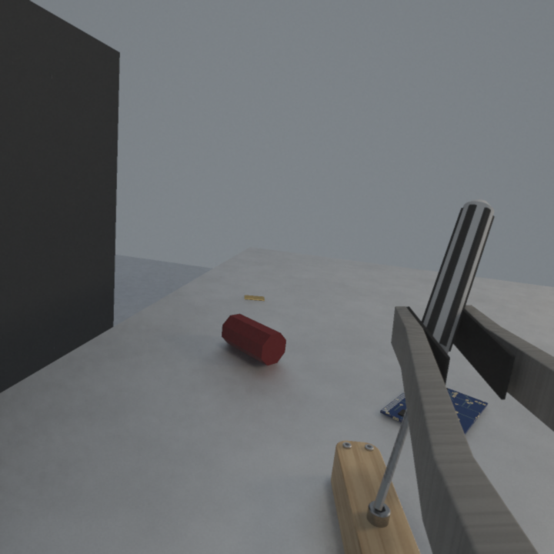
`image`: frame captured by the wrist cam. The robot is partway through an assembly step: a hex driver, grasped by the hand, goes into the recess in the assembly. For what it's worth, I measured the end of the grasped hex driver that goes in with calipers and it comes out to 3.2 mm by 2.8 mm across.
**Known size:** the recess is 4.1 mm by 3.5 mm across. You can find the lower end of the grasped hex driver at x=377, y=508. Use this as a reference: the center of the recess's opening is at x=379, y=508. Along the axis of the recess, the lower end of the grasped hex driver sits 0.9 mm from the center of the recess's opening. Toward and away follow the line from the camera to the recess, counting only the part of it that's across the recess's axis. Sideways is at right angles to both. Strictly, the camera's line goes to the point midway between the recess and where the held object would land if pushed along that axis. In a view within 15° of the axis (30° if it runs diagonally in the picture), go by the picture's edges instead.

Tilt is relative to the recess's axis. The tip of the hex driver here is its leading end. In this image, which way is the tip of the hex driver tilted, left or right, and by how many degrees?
Left, 8 degrees
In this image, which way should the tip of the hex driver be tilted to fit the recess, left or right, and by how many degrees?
Right, 8 degrees
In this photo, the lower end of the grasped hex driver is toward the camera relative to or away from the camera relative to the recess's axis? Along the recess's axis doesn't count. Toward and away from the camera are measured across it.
Toward
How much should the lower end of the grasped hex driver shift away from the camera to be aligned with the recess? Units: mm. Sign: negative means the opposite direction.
2.0
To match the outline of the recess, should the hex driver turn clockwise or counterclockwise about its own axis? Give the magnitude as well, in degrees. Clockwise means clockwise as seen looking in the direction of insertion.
Can't tell exactly from this view: somewhere between 31 degrees clockwise and 9 degrees counterclockwise. I'd look again from closer, or from another side.
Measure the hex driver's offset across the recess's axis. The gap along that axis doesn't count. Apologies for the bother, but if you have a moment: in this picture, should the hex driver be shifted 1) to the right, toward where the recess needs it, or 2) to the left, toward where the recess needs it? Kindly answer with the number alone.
1
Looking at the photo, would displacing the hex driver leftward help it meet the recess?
No
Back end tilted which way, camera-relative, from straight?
Away from the camera.
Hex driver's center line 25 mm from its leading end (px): x=399, y=442
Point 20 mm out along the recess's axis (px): x=388, y=460
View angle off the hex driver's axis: 84 degrees
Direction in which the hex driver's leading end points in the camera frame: [-0.40, 0.88, -0.25]
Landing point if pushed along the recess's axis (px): x=376, y=510
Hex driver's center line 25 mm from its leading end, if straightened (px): x=388, y=448
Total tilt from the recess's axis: 33 degrees
